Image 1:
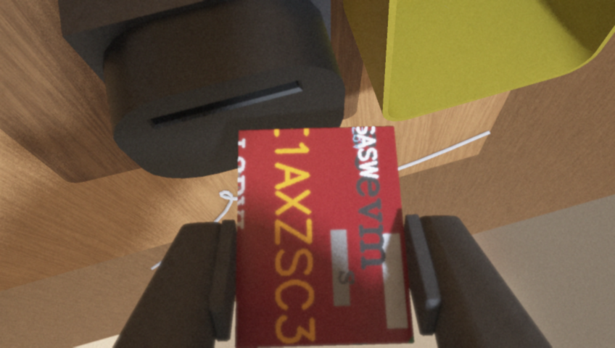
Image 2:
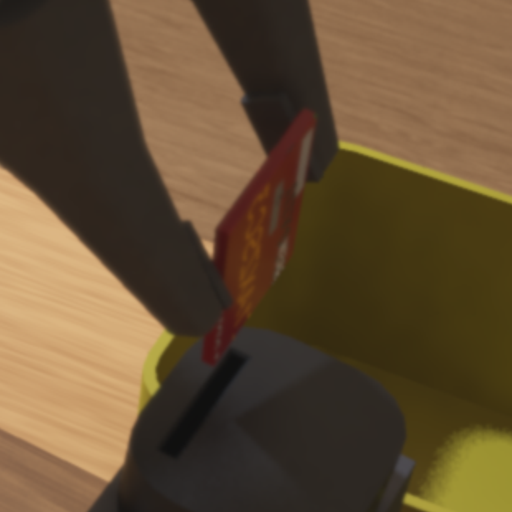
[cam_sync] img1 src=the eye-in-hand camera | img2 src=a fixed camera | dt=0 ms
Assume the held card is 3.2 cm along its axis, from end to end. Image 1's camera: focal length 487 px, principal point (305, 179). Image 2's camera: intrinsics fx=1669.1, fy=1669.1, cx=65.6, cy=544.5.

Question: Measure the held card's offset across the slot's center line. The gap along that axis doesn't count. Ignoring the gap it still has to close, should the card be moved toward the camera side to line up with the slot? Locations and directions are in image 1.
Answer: No

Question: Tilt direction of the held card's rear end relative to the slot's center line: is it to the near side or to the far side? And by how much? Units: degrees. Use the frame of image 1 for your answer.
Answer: near side, 1 degree

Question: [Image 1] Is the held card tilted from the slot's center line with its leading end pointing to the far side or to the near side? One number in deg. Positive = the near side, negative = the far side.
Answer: -1

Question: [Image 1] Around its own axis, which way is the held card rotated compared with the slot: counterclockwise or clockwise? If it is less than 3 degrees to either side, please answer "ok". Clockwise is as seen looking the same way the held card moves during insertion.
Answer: ok

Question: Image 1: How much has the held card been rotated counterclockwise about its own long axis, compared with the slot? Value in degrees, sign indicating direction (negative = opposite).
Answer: -2

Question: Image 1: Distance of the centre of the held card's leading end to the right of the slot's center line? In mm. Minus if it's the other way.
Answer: 13
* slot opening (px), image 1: (226, 104)
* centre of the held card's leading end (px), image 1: (316, 130)
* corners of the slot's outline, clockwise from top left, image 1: (149, 120), (298, 81), (299, 90), (155, 127)
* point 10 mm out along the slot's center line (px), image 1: (239, 160)
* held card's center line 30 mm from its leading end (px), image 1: (323, 330)
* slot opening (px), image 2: (205, 401)
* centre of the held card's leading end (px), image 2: (247, 307)
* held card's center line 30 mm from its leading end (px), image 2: (265, 178)
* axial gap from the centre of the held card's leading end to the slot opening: 9 mm
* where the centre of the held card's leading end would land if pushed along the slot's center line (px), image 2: (236, 348)
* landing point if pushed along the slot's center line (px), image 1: (302, 82)

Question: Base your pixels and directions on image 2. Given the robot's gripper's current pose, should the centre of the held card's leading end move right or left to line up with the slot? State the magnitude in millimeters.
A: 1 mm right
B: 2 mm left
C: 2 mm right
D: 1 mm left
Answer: B

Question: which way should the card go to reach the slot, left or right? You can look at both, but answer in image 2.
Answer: left
